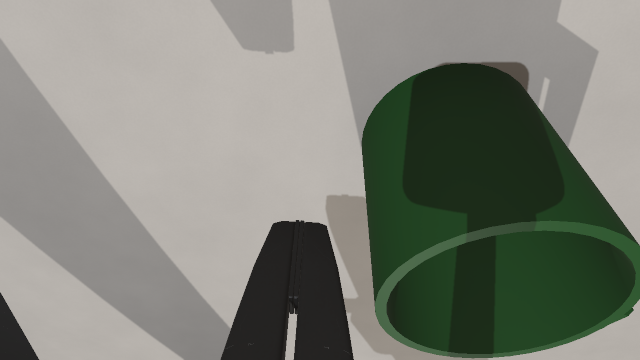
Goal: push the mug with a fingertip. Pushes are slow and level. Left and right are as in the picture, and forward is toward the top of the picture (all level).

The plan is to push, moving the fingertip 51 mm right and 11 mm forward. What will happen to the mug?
It slides, and turns clockwise by about 10° (seen from above).

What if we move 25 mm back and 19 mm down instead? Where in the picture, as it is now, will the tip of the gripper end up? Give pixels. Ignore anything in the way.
[305, 233]

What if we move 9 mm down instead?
[301, 210]

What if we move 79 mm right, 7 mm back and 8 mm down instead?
[505, 230]

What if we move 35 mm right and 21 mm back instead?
[389, 265]

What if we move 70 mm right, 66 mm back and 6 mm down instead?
[447, 310]

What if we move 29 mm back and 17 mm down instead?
[305, 242]

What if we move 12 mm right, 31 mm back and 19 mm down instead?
[331, 242]

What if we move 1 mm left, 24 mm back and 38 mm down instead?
[304, 201]
